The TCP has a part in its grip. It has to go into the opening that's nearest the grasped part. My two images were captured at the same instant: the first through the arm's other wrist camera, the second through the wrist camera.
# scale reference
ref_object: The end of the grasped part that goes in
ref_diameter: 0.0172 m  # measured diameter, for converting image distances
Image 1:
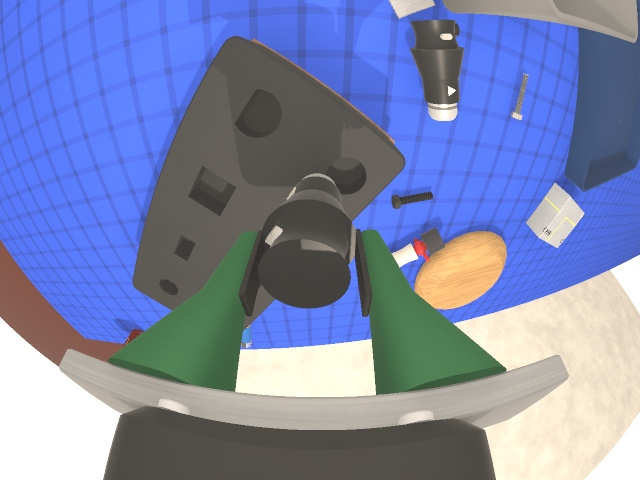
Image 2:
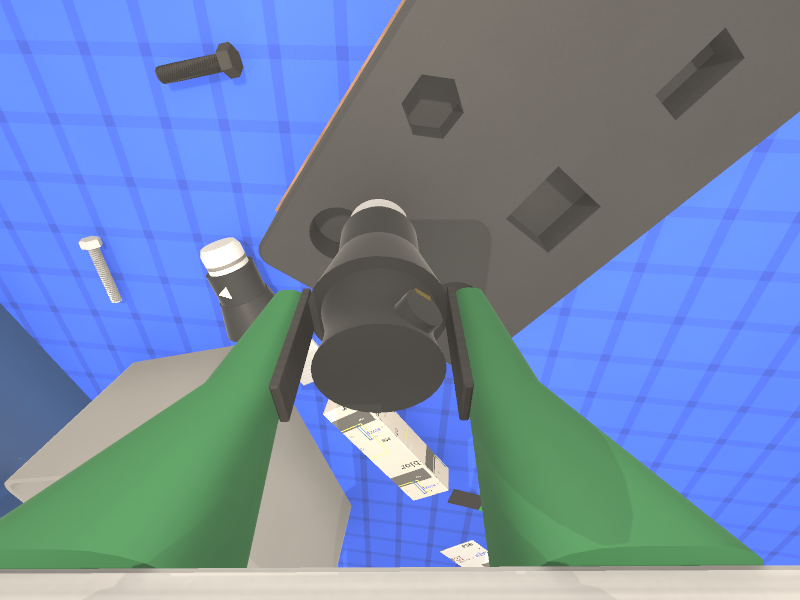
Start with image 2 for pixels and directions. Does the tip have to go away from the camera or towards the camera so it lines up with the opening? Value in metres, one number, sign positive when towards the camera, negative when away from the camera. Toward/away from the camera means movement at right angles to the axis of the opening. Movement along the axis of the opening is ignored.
-0.0077
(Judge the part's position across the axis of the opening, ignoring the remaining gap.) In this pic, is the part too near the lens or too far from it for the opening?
Too near
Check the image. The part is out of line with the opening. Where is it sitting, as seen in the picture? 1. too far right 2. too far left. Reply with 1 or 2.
1
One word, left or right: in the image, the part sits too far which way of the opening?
right
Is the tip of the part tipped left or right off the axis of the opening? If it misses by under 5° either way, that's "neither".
neither
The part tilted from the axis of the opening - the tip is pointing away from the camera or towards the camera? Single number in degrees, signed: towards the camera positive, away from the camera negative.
1
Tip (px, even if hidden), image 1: (317, 189)
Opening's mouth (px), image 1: (346, 176)
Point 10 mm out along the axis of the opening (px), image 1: (347, 185)
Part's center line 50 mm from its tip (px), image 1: (306, 261)
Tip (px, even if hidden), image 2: (378, 222)
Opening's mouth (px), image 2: (338, 234)
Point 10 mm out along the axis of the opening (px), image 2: (334, 251)
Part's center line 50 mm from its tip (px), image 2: (379, 345)
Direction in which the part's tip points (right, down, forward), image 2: [-0.04, -0.63, 0.77]
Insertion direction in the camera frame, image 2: [-0.02, -0.61, 0.79]
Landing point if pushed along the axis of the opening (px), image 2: (379, 218)
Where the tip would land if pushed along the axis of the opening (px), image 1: (317, 187)
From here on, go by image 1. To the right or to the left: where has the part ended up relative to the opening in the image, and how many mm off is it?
To the left, 12.8 mm
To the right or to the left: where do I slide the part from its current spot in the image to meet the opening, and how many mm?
To the right, 12.8 mm
